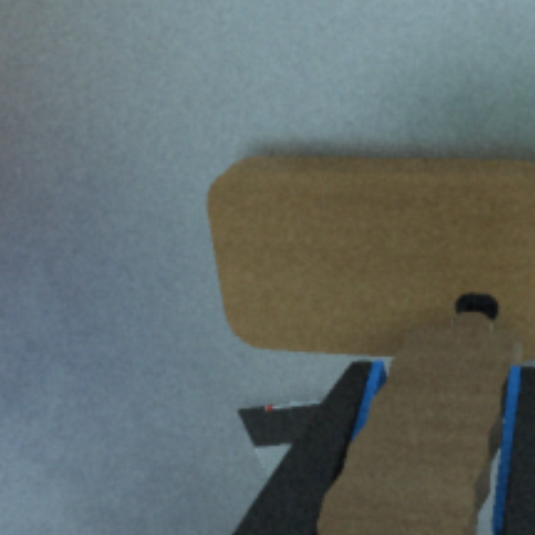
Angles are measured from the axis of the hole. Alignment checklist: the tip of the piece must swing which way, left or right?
left
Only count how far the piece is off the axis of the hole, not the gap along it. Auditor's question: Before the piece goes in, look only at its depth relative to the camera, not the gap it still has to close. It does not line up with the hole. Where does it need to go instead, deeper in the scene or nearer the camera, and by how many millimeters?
Nearer the camera, 1 mm
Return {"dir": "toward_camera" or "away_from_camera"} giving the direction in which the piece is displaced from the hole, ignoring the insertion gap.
{"dir": "away_from_camera"}
